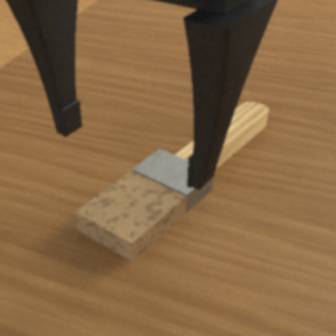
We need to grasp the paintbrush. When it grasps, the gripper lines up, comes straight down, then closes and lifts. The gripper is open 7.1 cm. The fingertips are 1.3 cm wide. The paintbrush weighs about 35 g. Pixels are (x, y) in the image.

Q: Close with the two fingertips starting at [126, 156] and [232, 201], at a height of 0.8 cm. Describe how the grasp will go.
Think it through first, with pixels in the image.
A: Way in: clear.
The fingers overlap it by 0.5 cm from their tips.
Width at the pads: 3.6 cm
Once gripped, the pads press on it head-on.
Weight: about 35 g
Center of mass: [182, 172], 0.7 cm horizontally from the middle of where it's gripped
The pads can hold that.
Answer: It's held firmly, and lifts cleanly.
